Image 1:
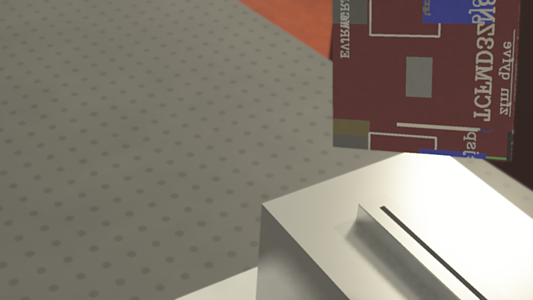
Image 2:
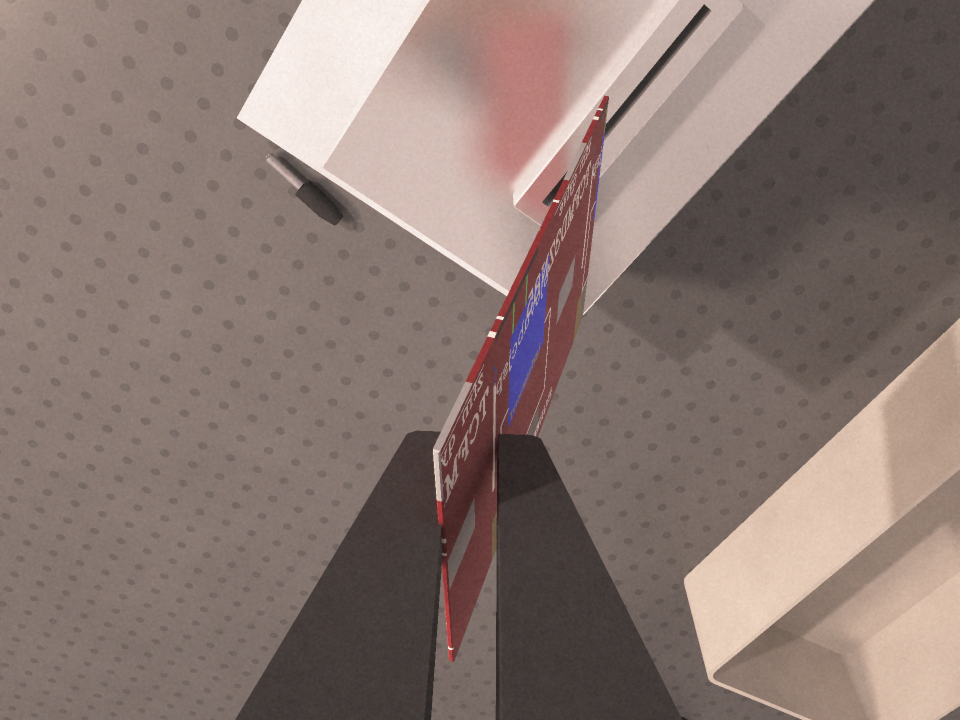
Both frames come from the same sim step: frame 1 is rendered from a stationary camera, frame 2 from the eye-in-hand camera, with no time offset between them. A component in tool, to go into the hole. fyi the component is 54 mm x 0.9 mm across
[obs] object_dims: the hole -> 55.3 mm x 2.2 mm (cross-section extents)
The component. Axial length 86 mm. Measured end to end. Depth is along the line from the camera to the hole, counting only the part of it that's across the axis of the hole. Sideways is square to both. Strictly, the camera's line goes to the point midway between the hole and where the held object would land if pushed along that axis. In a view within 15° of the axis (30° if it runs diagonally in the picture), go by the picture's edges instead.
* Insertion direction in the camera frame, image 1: [-0.06, 0.81, 0.58]
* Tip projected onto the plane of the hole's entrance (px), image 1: (402, 228)
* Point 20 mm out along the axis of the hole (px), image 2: (633, 140)
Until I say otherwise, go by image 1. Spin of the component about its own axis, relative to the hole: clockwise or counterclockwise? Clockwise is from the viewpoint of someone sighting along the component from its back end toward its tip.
Counterclockwise
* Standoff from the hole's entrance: 30.0 mm
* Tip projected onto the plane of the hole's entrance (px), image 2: (579, 168)
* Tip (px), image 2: (592, 218)
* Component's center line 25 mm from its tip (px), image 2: (561, 293)
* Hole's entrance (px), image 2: (621, 112)
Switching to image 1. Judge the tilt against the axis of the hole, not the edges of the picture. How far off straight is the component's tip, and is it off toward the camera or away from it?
19°, toward the camera
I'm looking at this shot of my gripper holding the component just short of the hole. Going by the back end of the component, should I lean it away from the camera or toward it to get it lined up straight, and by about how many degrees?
Toward the camera, 19°
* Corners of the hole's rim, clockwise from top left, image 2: (703, 4), (711, 11), (549, 206), (542, 201)
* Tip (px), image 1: (418, 153)
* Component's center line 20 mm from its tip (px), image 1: (419, 88)
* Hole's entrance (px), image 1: (437, 257)
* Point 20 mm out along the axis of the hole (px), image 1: (449, 207)
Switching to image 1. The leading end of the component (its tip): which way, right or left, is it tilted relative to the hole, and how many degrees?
Right, 10°
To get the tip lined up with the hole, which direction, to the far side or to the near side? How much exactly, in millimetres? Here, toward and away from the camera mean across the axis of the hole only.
9.6 mm to the near side
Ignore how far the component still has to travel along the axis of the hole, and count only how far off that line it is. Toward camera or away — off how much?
9.6 mm away from the camera.
